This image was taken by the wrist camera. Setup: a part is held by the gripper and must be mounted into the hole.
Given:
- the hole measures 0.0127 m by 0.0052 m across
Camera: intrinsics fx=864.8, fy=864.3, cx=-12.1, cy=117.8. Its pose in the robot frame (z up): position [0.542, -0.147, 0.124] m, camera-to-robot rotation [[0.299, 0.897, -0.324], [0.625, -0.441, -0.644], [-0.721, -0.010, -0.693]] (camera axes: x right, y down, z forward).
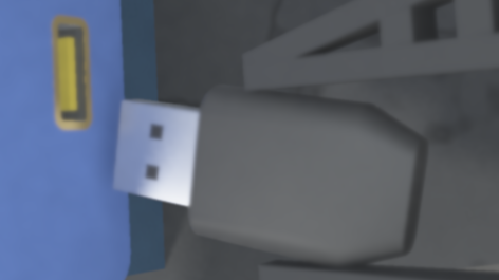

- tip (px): (124, 143)
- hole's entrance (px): (72, 72)
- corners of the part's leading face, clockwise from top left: (120, 99), (137, 98), (128, 185), (111, 189)
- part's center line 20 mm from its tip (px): (269, 170)
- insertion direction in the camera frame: [-0.69, 0.06, 0.72]
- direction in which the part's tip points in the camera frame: [-0.77, -0.14, 0.62]
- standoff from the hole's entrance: 2.6 mm
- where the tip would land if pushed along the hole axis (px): (109, 144)
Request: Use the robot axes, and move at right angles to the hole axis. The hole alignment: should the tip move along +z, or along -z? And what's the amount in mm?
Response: 7.2 mm +z
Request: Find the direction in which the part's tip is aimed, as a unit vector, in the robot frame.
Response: [-0.56, -0.82, 0.13]
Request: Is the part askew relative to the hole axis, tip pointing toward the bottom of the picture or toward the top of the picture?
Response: up
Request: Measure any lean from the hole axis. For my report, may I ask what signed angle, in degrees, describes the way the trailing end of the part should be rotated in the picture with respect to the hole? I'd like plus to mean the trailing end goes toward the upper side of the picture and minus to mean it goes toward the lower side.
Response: +12°
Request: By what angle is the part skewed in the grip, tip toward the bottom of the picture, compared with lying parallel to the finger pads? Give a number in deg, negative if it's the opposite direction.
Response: -12
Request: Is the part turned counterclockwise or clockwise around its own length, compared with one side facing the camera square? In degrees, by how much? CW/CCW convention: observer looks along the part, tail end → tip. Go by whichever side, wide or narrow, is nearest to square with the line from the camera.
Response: 9 degrees counterclockwise
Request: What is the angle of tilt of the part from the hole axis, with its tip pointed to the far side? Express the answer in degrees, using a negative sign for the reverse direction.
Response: -7
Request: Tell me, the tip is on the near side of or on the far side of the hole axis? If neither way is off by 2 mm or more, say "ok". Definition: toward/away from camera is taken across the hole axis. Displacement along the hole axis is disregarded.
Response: far side
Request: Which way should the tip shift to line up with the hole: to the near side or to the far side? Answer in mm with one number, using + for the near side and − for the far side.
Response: 6.5
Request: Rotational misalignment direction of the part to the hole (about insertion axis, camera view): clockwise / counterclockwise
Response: counterclockwise
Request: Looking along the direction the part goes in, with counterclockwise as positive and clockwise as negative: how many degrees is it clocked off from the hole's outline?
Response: 3°
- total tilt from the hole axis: 14 degrees
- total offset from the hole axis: 11.9 mm
